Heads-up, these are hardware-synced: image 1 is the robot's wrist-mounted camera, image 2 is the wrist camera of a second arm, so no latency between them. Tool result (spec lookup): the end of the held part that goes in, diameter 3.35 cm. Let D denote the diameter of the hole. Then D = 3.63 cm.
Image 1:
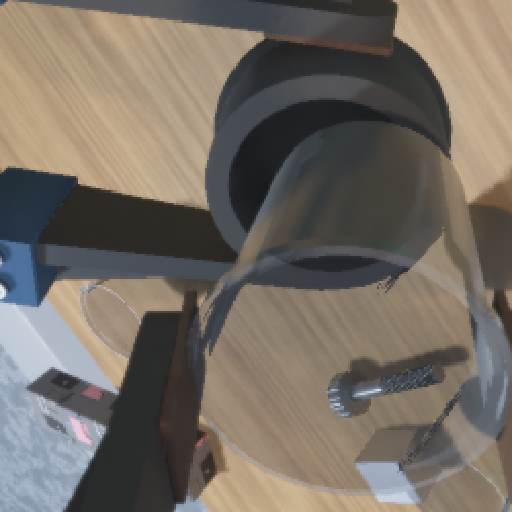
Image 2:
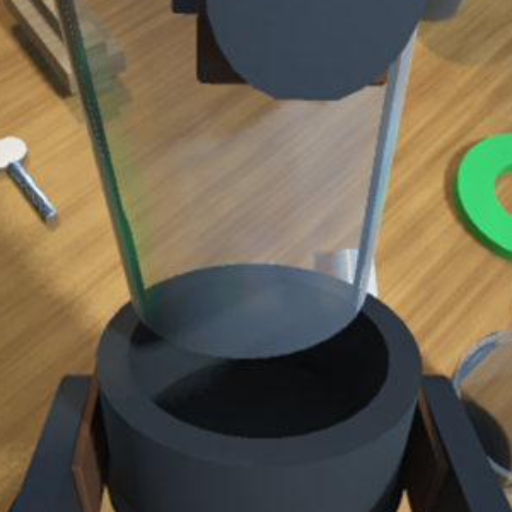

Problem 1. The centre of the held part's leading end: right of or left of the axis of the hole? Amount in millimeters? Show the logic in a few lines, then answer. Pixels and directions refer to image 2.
Leading end at [247, 277], hole at [258, 344]
Gap along the axis ≈ 6.8 mm
Pushed straight in, it lands at [246, 316]
Its miss has a component of 12.2 px left
Scale that way ≈ 6.91 px/mm
Offset = 12.2 / 6.91 = 1.8 mm
So: left, 1.8 mm
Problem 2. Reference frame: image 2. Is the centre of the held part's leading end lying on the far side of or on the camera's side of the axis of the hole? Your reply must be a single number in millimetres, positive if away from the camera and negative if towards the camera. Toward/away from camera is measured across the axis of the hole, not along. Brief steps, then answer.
Image 2: leading end at [247, 277], hole at [258, 344]
Image 1: leading end at [367, 211], hole at [328, 192]
Let g be the gap along the axis, d the offset away from image 2's camera, and s the offset to the right in image 2
s ≈ -1.8 mm
In image 2 it looks 9.5 mm out along the axis: 0.79 g + 0.61 d + 0.01 s = 9.5
In image 1 it looks 6.9 mm across the axis (right is positive): 0.99 d - 0.13 s = 6.9
Solving: g = 6.8 mm, d = 6.7 mm
So: +6.7
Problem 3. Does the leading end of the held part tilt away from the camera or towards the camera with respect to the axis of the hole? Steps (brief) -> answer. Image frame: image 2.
If it were straight, the held part would be seen about 59° from end-on
It's seen about 54° from end-on
Its rear end leans 59 - 54 = 5° towards the camera, so its leading end points away from the camera
So: away
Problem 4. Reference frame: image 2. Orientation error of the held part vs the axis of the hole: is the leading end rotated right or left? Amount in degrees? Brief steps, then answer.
Leading end at [247, 277]
20 mm back along its center line: [243, 142]
If it were straight, that would be at [251, 136]
The difference has a component of 7.8 px left
At about 8.25 px/mm, that's 7.8 / 8.25 = 0.9 mm
Its rear end leans asin(0.9 / 20) = 3° that way, so its leading end points right
So: right, 3°
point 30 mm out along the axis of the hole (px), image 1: [322, 298]
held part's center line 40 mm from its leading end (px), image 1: [348, 364]
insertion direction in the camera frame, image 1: [0.05, -0.59, 0.81]
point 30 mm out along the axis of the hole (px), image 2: [266, 129]
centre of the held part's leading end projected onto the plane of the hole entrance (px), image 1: [367, 190]
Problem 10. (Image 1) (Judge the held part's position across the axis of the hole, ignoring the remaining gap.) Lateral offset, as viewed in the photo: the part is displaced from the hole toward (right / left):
Right
